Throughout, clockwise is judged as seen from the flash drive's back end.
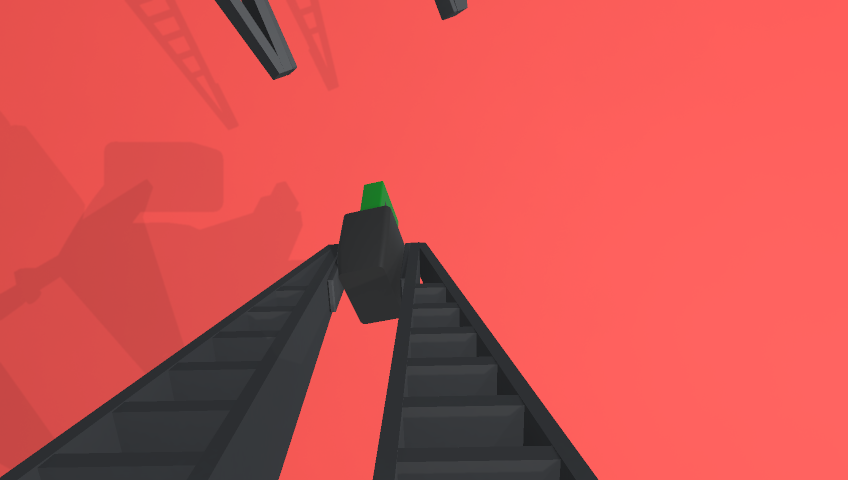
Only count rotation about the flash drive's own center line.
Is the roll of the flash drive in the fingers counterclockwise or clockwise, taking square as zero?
counterclockwise
